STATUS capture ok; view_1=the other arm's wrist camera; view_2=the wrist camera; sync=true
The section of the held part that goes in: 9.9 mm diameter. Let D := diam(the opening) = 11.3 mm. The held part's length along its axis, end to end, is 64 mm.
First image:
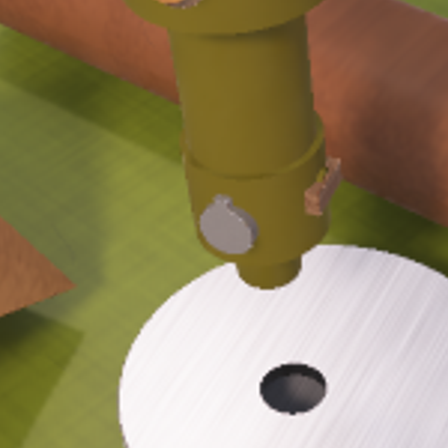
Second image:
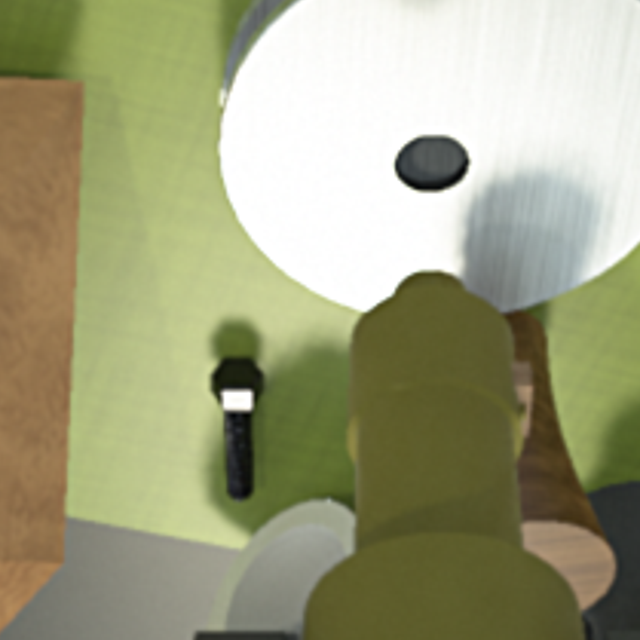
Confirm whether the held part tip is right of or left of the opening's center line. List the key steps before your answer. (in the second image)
Leading end at (429,295), opening at (431,164)
Gap along the axis ≈ 26.5 mm
Pushed straight in, it lands at (413,164)
Its miss has a component of 18.5 px left
Scale that way ≈ 7.07 px/mm
Offset = 18.5 / 7.07 = 2.6 mm
Final answer: Left
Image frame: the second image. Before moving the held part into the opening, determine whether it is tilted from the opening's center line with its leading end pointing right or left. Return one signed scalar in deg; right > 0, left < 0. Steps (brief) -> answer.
Leading end at (429,295)
30 mm back along its center line: (436,481)
If it were straight, that would be at (453,487)
The difference has a component of 16.0 px left
At about 9.15 px/mm, that's 16.0 / 9.15 = 1.7 mm
Its back end leans asin(1.7 / 30) = 3° that way, so its leading end points right
Final answer: 3
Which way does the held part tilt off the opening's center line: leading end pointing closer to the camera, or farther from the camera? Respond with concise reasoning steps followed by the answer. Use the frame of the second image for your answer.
If it were straight, the held part would be seen about 44° from end-on
It's seen about 42° from end-on
Its back end leans 44 - 42 = 2° closer to the camera, so its leading end points farther from the camera
Final answer: Farther
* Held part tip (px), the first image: (269,268)
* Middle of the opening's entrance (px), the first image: (293,388)
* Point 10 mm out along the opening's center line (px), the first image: (290,347)
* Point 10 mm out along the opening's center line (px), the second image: (438,210)
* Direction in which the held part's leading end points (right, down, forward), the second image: [0.02, -0.55, 0.84]
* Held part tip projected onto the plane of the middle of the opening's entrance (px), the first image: (278,383)
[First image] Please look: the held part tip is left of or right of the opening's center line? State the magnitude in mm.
Left, 2.4 mm
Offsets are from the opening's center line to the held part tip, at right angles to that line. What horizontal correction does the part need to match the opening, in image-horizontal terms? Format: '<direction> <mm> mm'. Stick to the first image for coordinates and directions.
right 2.4 mm
